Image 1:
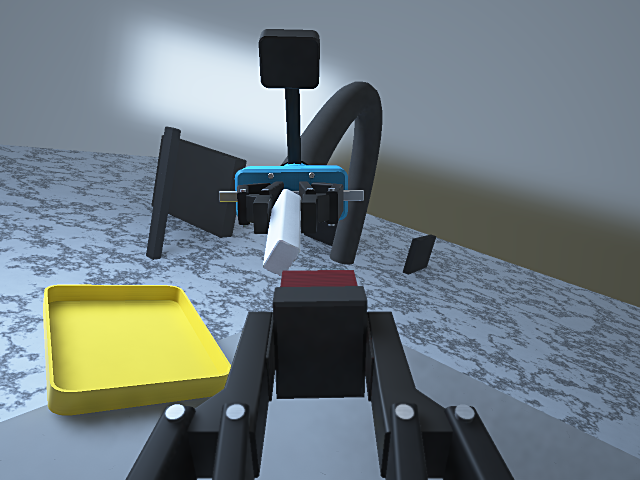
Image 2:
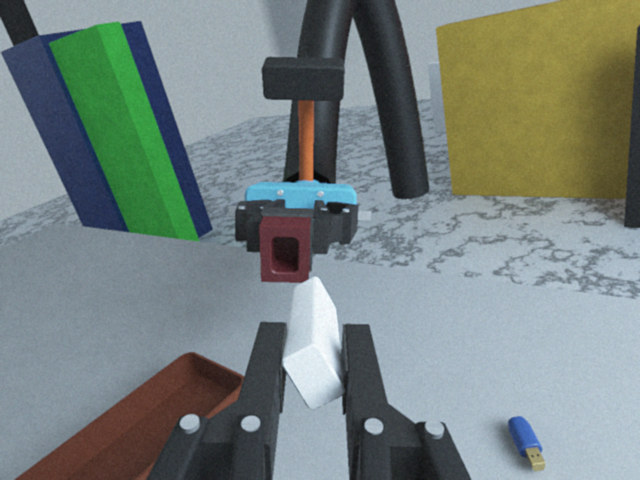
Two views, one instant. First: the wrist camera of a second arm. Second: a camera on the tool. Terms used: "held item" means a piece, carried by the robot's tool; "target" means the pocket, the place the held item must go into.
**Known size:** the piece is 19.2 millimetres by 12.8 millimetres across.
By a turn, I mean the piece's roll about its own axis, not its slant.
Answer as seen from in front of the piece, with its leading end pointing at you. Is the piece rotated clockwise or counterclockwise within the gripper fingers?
Clockwise
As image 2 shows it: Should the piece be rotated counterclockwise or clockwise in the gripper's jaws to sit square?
Clockwise
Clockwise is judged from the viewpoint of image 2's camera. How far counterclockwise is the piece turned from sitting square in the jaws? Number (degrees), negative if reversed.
30.0
